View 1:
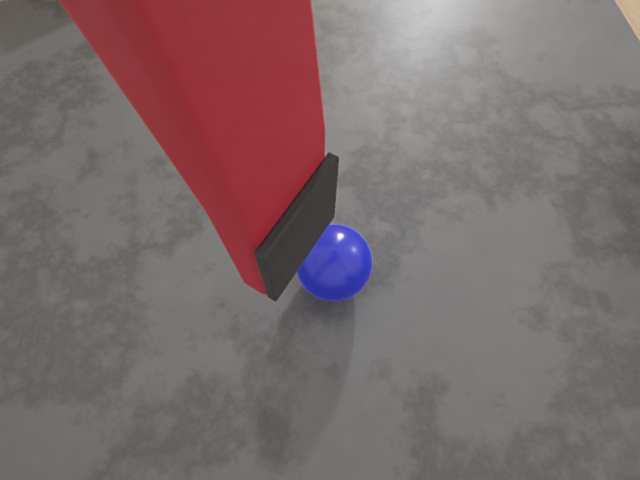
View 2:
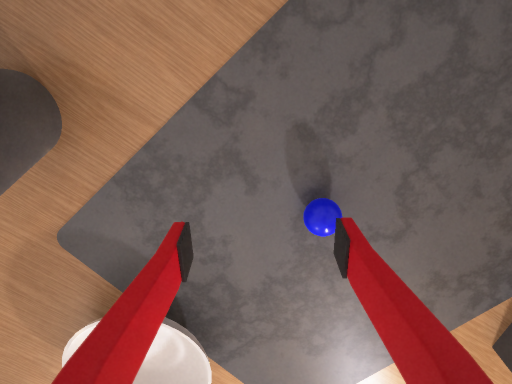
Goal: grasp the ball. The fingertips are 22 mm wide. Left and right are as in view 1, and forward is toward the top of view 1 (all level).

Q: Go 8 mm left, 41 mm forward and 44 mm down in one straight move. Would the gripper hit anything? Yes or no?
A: No
